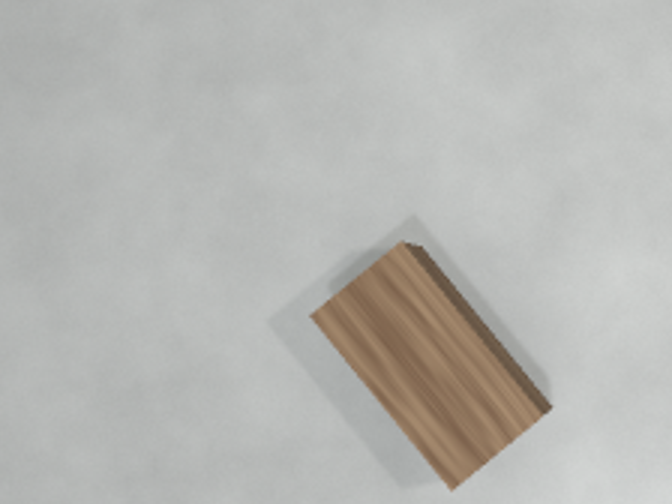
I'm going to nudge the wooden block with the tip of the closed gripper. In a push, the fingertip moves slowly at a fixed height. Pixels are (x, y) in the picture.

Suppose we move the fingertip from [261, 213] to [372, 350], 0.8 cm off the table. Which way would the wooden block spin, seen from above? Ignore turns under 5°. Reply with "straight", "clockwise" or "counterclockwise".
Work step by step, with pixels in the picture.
In the picture, it goes mostly down.
The center of mass is at [436, 363].
The push's line passes left of the center of mass.
Pushing down, left of the center of mass, turns it counterclockwise.
Answer: counterclockwise
